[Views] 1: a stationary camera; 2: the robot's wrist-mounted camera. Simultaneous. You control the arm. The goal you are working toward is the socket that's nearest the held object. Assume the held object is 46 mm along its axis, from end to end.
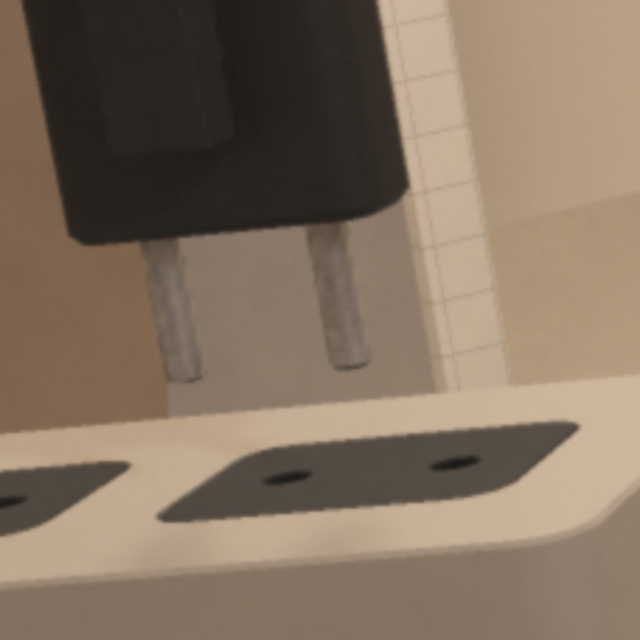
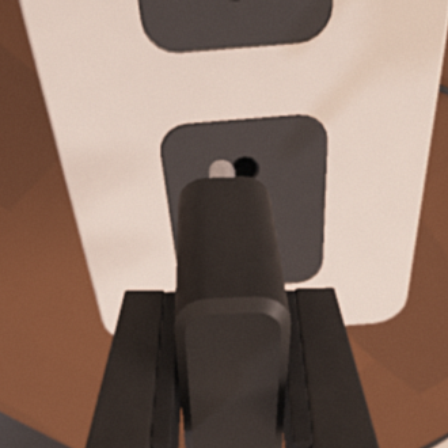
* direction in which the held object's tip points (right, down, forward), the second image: [-0.04, -0.67, 0.74]
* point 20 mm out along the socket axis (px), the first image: (336, 285)
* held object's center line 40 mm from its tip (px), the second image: (231, 375)
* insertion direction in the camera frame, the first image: [0.15, 0.95, 0.26]
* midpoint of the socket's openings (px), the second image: (247, 211)
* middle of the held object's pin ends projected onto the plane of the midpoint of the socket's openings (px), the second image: (220, 182)
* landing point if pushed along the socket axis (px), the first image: (290, 488)
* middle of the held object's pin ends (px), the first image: (268, 373)
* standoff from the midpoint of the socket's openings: 12 mm
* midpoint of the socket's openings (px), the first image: (370, 470)
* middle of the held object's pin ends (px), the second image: (222, 216)

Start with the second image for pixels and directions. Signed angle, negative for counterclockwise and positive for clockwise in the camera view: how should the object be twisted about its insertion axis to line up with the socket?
-3°

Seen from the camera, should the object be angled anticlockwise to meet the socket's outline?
Yes
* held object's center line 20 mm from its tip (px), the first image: (233, 185)
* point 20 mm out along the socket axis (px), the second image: (254, 270)

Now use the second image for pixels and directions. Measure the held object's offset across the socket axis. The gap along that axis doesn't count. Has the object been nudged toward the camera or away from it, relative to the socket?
Toward it

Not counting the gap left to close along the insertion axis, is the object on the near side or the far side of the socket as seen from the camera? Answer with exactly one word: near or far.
near

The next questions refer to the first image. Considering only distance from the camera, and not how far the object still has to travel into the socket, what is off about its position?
It is too close to the camera

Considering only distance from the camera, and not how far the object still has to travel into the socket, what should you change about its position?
Move it farther from the camera
